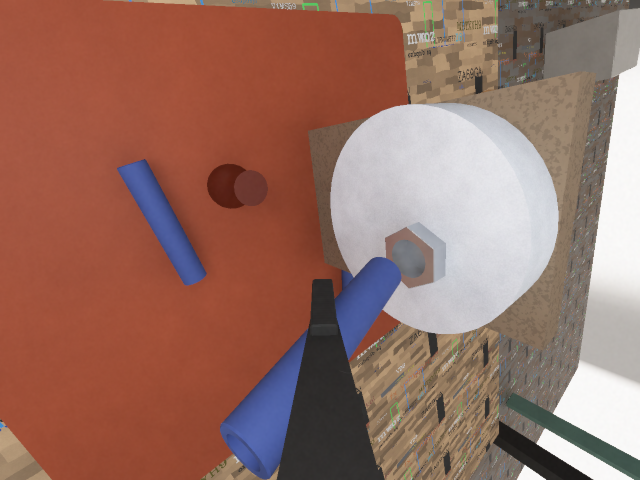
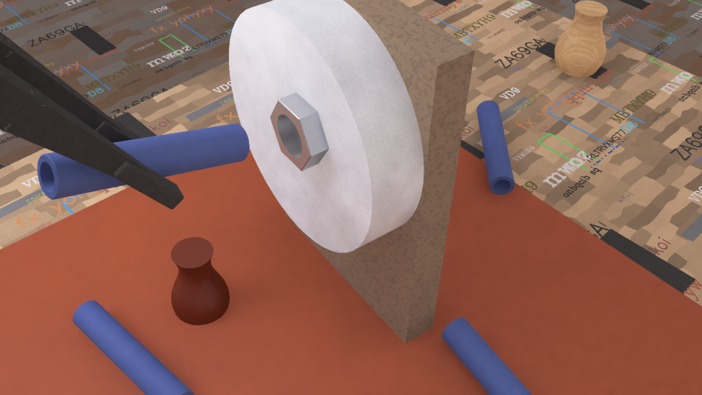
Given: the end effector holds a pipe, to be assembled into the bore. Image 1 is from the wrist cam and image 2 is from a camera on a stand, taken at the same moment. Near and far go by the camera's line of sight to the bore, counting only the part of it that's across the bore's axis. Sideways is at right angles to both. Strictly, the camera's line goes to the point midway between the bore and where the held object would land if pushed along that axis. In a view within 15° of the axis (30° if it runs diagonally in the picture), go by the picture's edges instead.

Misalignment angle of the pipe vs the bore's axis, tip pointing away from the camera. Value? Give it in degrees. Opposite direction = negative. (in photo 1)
+12
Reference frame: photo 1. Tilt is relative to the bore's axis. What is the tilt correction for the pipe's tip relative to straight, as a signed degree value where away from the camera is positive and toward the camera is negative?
-12°
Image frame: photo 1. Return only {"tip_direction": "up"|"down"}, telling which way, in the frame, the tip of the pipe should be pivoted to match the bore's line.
{"tip_direction": "down"}
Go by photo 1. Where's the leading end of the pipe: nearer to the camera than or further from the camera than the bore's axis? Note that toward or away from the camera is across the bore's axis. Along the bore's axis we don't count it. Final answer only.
Nearer
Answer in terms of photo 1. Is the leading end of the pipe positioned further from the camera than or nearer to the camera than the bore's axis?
Nearer
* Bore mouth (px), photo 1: [407, 258]
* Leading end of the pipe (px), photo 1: [383, 273]
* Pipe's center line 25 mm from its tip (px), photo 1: [360, 302]
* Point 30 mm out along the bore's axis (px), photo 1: [369, 277]
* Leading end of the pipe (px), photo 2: [237, 142]
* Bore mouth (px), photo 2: [289, 136]
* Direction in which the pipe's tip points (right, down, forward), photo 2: [0.70, -0.19, 0.69]
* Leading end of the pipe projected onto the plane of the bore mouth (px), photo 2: [285, 122]
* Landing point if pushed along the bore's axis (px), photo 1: [417, 256]
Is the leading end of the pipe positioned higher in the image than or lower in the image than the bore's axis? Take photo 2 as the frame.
Higher
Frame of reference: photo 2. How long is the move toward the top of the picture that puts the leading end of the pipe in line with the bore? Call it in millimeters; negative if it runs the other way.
-6.8
